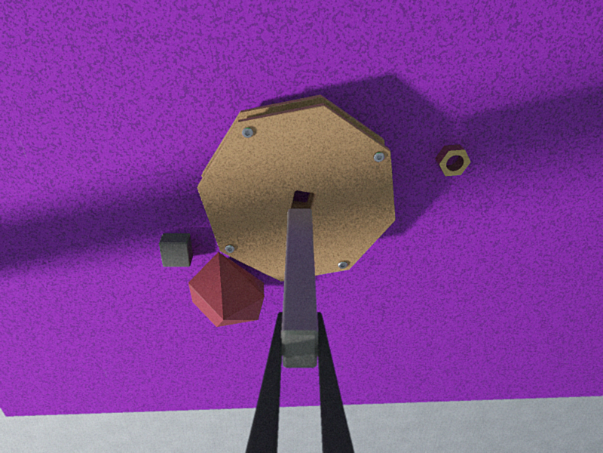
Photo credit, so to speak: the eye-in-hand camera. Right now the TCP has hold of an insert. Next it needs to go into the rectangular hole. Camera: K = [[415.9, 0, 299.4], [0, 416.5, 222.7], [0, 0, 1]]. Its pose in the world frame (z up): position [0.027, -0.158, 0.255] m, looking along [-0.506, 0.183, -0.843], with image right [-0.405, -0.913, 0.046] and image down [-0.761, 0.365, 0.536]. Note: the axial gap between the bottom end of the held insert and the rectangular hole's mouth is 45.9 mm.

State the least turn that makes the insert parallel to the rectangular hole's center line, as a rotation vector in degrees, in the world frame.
[2, -3, 0]
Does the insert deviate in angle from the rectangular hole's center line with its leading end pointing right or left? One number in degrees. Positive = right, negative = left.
2
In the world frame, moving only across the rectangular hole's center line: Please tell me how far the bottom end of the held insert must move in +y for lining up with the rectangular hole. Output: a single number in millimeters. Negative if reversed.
2.9
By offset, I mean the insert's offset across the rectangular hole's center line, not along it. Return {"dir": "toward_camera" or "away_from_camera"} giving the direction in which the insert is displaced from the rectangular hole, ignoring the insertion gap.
{"dir": "toward_camera"}
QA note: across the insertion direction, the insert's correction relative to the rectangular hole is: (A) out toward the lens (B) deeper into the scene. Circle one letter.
B
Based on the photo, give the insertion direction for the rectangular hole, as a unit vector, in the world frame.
[0.00, 0.00, -1.00]
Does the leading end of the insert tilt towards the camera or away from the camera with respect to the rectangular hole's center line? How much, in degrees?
Away, 2°
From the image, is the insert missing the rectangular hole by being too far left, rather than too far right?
Yes
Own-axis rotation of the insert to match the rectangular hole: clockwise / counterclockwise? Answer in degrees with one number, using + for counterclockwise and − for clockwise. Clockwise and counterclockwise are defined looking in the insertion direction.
-12
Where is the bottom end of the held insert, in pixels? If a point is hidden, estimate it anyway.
(299, 223)
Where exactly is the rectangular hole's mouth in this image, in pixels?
(302, 205)
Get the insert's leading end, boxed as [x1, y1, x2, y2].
[290, 209, 309, 236]
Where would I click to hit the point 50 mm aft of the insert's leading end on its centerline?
(299, 280)
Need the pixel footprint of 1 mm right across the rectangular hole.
1.5
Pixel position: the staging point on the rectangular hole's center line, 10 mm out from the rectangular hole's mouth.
(302, 213)
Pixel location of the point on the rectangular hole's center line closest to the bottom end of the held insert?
(306, 245)
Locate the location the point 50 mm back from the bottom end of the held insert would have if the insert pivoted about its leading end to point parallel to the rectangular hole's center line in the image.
(304, 282)
